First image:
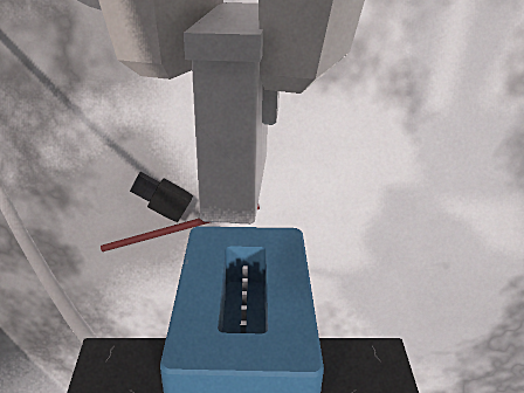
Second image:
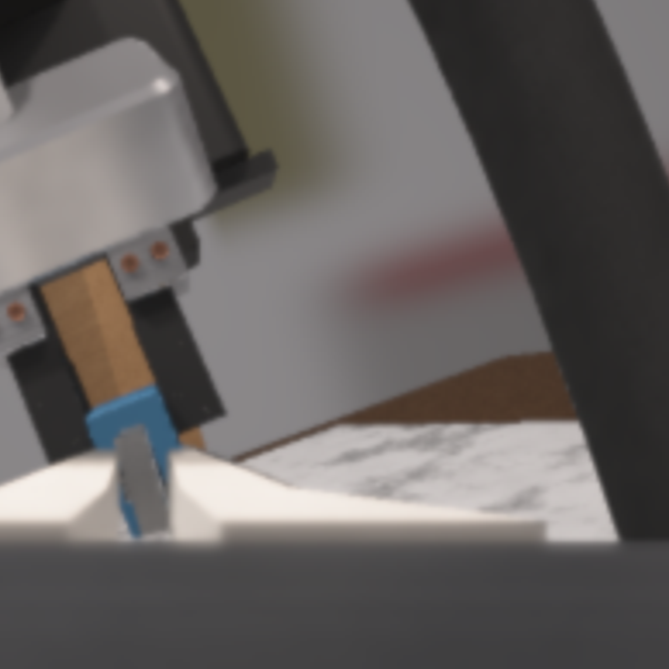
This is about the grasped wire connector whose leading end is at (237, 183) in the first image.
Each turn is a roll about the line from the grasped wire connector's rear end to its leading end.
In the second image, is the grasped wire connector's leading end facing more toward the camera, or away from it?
away
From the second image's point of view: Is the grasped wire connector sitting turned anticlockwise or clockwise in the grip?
anticlockwise
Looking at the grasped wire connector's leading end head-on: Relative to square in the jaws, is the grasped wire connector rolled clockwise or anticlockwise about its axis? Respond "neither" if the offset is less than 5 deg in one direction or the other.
clockwise
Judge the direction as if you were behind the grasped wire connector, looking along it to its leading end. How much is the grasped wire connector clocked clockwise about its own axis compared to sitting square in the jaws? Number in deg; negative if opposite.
-17
